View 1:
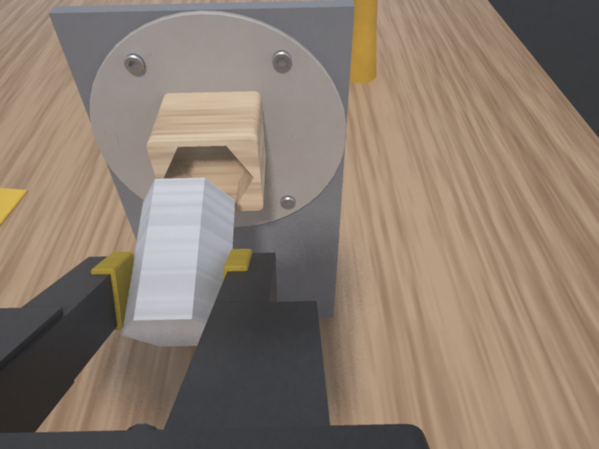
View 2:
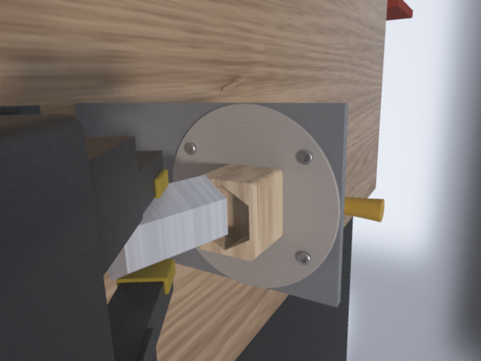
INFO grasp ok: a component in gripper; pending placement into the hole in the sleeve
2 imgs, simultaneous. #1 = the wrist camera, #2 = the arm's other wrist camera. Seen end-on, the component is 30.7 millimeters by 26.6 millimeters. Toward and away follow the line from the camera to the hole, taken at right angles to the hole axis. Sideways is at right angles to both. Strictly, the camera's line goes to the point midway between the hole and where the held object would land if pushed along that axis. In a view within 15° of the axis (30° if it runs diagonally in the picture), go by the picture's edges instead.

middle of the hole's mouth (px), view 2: [222, 218]
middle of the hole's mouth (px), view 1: [208, 178]
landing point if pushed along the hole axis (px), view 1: [192, 186]
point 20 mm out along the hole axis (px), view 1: [200, 220]
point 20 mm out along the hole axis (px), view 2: [195, 234]
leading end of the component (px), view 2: [206, 209]
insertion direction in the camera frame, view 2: [0.51, -0.23, 0.83]
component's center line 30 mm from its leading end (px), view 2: [144, 229]

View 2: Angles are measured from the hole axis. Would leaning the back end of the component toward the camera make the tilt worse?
No

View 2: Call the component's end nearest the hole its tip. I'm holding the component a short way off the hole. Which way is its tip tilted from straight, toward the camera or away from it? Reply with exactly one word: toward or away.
toward
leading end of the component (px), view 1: [189, 201]

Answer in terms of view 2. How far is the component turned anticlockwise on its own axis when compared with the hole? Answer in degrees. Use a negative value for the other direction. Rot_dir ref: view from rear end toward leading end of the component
0
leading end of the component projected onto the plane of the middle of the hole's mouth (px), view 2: [216, 204]

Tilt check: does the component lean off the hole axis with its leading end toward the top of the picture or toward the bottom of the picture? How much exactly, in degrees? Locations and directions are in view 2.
down, 8 deg

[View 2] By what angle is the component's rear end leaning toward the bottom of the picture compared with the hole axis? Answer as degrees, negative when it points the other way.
-8

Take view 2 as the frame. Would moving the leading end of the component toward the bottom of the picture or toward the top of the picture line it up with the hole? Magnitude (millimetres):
down, 6.8 mm

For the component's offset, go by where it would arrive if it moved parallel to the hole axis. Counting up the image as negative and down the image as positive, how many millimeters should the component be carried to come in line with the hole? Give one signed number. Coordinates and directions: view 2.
+6.8 mm
